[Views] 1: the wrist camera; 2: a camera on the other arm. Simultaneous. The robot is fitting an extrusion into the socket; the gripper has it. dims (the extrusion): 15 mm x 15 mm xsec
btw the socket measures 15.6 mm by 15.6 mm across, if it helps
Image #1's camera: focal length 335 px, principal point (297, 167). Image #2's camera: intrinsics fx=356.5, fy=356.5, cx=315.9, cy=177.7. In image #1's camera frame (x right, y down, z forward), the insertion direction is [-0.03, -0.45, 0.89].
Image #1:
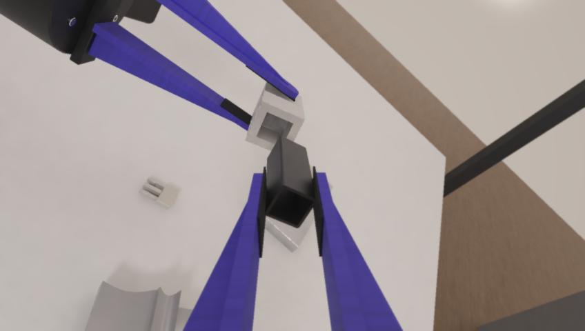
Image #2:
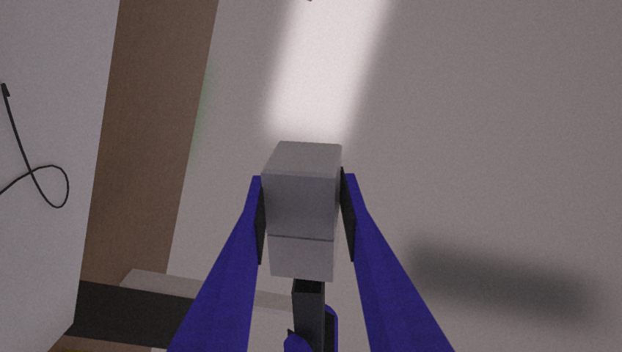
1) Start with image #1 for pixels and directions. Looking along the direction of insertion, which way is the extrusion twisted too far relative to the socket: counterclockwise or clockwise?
clockwise
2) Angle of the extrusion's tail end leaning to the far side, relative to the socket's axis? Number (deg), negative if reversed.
1
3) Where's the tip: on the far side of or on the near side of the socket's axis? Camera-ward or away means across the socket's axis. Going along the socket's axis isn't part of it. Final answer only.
Far side
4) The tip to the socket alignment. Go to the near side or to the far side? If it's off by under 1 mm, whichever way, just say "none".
Near side
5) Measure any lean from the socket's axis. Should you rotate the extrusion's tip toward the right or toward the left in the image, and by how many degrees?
Toward the right, 2°
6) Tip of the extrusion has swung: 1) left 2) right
1
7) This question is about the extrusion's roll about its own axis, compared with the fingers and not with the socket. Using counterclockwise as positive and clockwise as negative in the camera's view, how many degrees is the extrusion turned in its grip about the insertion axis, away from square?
-29°
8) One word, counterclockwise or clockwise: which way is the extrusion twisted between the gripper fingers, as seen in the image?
clockwise
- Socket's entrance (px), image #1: (274, 130)
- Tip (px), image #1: (286, 154)
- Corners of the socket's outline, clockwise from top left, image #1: (267, 112), (293, 123), (281, 147), (256, 136)
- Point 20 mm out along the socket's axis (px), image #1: (273, 144)
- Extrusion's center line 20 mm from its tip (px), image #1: (288, 173)
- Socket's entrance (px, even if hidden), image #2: (306, 257)
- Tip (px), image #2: (308, 282)
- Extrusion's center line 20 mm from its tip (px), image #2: (309, 309)
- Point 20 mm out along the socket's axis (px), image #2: (307, 290)
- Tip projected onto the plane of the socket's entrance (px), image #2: (307, 245)
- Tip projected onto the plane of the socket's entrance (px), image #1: (286, 137)
